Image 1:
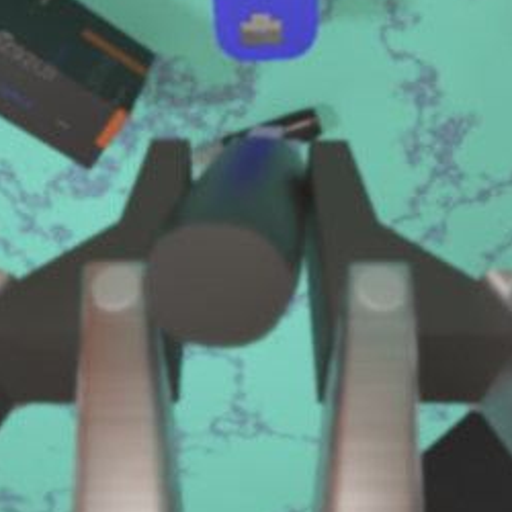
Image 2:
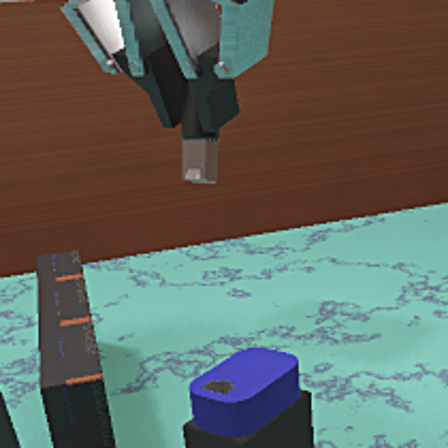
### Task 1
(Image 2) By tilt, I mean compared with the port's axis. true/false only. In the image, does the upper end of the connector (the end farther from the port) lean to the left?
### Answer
false
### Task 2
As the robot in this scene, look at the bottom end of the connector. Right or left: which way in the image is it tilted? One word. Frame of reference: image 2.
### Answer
left
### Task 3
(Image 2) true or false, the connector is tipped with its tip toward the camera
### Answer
true
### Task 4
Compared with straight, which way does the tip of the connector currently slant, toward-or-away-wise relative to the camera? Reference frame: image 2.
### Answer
Toward the camera
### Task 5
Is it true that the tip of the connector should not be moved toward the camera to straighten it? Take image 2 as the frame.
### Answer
Yes
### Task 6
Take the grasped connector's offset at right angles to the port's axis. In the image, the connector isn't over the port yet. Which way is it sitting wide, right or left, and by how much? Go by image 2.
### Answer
Right, 1.9 mm
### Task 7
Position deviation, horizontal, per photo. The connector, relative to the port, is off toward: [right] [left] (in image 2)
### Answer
Right
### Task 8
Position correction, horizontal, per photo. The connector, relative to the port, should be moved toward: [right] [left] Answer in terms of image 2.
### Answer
Left
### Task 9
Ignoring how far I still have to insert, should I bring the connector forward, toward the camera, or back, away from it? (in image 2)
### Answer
I should bring it forward.
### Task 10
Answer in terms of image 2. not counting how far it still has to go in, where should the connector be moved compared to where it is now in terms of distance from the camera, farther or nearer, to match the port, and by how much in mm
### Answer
nearer, 2.4 mm
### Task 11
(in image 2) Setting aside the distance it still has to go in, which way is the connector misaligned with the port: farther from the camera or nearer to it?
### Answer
Farther
